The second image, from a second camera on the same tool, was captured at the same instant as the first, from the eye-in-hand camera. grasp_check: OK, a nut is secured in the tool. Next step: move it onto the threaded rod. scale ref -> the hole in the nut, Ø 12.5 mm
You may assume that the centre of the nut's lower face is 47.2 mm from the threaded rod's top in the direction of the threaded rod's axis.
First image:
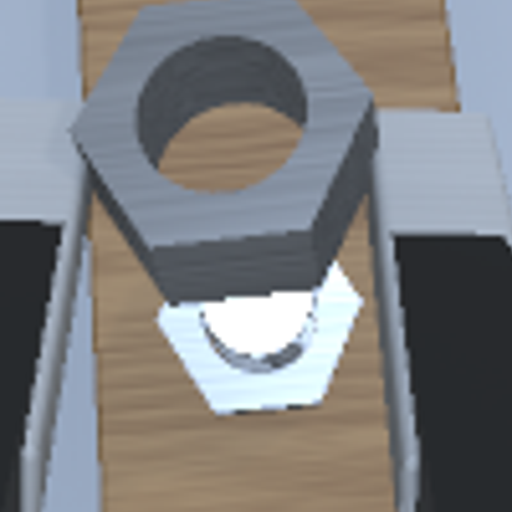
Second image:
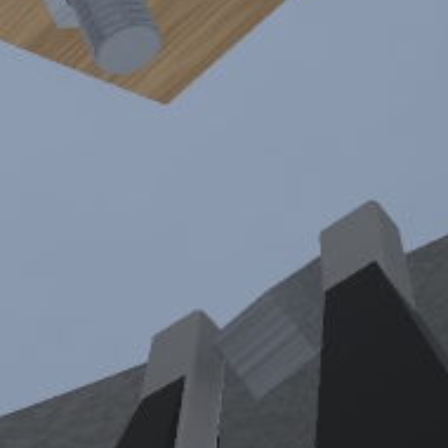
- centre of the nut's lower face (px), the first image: (237, 177)
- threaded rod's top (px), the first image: (256, 296)
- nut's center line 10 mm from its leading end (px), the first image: (221, 113)
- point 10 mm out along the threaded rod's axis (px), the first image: (253, 285)
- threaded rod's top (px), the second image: (129, 52)
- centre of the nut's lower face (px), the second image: (265, 301)
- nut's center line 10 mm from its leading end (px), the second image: (309, 356)
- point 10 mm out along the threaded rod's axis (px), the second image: (151, 98)
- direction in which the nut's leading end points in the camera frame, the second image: [-0.62, -0.73, 0.30]
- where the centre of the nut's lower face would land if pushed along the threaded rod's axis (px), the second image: (145, 58)
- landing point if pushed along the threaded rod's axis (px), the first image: (252, 253)
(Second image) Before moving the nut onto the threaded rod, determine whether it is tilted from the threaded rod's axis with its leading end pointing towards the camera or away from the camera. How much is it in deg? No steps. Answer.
towards, 15°
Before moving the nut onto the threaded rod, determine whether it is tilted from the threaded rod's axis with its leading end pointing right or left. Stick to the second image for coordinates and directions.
left
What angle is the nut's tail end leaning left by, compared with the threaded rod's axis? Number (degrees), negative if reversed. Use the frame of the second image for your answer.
-11
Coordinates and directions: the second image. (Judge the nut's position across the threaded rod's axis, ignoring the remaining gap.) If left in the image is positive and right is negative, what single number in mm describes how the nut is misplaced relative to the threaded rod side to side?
-1.9 mm
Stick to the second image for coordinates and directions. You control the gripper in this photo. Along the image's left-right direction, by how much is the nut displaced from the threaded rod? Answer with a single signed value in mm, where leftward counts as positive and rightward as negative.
-1.9 mm
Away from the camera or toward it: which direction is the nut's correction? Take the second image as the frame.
Toward the camera.
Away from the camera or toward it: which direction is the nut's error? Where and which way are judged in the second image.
Away from the camera.
